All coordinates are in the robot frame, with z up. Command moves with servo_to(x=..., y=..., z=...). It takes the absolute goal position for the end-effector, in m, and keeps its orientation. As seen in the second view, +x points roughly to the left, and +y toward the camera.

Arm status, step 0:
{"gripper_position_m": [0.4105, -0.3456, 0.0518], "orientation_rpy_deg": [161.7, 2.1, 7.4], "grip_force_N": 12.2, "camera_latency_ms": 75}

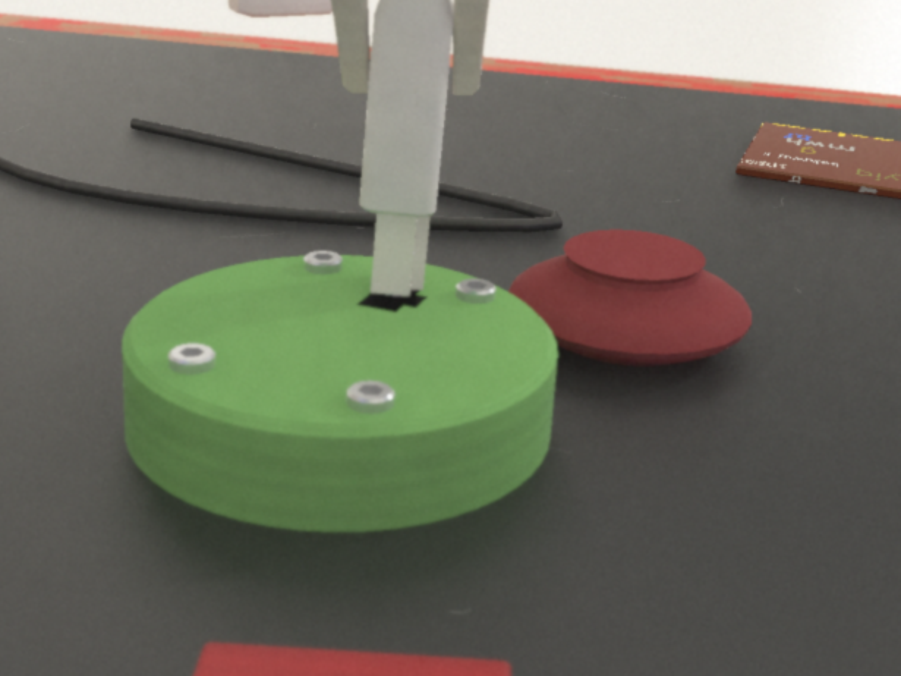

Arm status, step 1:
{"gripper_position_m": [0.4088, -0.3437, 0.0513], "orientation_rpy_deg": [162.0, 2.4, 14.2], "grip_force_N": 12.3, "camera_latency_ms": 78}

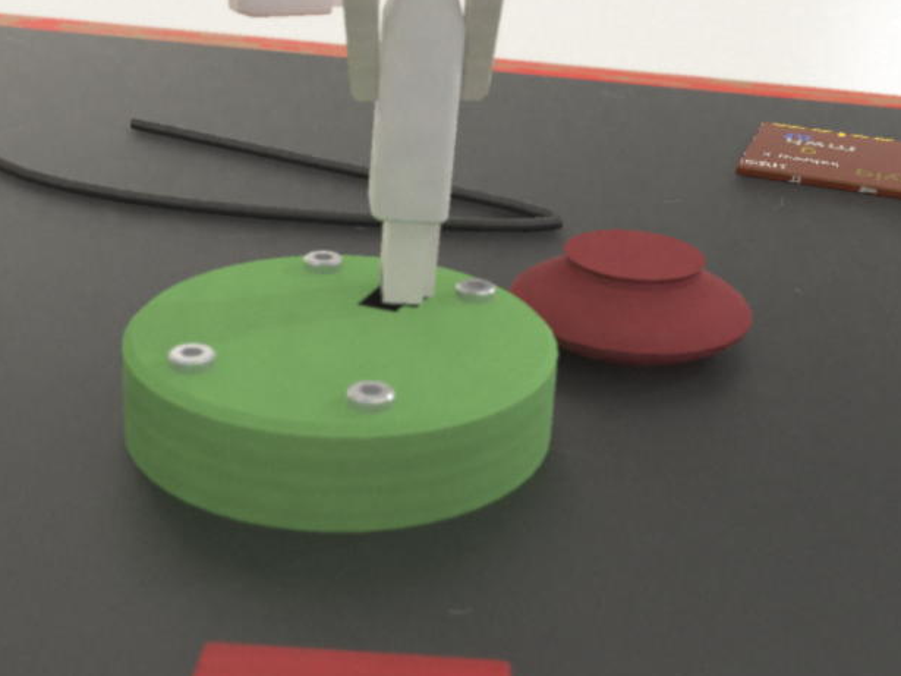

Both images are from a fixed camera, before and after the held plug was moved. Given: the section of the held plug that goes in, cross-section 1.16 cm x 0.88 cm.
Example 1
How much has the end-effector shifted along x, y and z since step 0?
[-0.0017, 0.0019, -0.0005]
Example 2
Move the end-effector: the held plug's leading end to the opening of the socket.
servo_to(x=0.4102, y=-0.3418, z=0.0509)
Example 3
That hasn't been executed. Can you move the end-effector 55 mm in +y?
servo_to(x=0.4088, y=-0.2887, z=0.0513)
